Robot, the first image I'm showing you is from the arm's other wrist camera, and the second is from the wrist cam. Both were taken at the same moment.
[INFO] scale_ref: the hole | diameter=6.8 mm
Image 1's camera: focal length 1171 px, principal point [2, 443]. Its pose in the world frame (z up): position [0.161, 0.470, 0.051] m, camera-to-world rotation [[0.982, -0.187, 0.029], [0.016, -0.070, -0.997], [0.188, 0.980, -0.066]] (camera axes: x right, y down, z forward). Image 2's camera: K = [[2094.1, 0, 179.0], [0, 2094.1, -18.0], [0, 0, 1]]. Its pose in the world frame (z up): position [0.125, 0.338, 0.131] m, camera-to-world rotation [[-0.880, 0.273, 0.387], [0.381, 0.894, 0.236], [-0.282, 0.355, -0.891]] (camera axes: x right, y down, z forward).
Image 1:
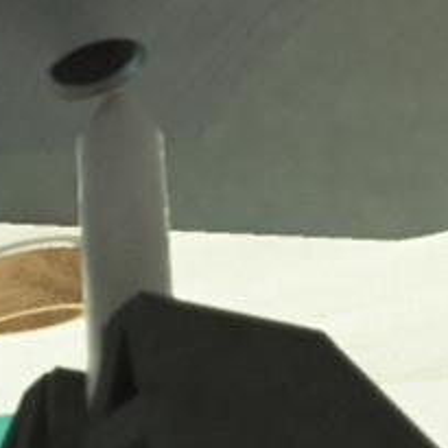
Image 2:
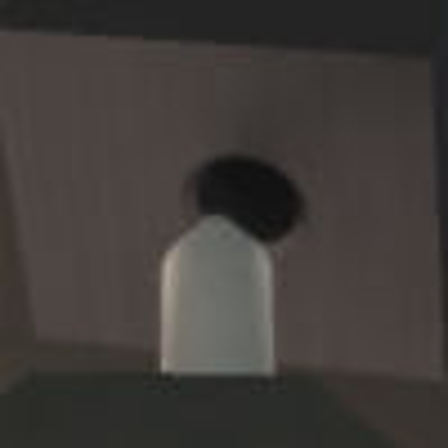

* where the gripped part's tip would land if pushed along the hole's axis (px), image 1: [108, 71]
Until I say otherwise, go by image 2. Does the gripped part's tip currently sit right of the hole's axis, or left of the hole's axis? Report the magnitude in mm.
1.2 mm left
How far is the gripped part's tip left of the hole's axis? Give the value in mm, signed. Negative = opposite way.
1.2
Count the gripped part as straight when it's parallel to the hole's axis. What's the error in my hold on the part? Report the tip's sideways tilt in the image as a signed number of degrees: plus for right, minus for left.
-15°
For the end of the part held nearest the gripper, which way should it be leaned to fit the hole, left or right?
left
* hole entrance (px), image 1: [95, 70]
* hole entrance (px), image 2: [244, 208]
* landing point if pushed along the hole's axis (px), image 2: [226, 204]
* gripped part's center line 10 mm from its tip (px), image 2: [217, 340]
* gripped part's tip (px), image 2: [216, 228]
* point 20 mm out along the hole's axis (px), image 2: [155, 424]
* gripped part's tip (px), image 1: [116, 100]
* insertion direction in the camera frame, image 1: [-0.24, -0.94, 0.22]
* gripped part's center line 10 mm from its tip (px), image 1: [123, 212]
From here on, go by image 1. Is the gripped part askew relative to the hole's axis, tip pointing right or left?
right
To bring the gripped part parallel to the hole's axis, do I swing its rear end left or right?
right
